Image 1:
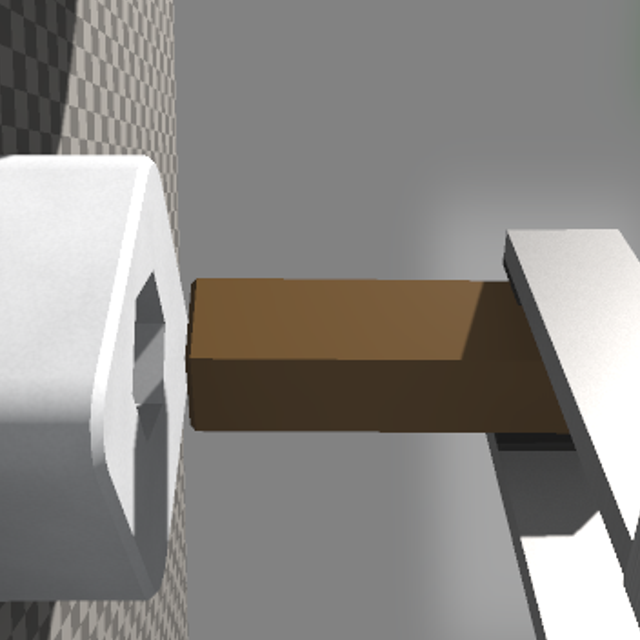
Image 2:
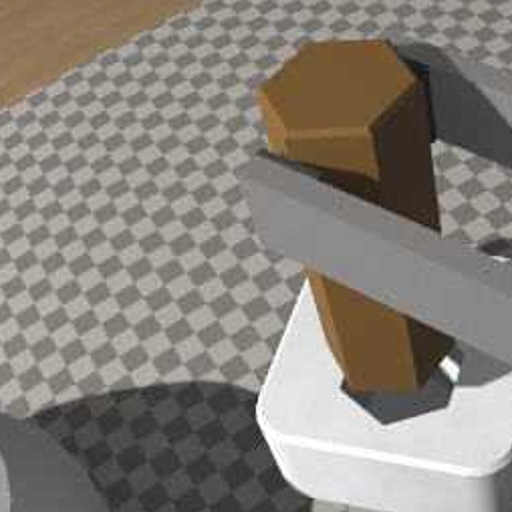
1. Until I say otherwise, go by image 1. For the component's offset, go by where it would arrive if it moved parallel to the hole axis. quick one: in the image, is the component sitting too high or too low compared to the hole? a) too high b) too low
a

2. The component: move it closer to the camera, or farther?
Closer

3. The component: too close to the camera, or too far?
Too far

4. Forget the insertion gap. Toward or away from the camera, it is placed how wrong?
Too far away from the camera
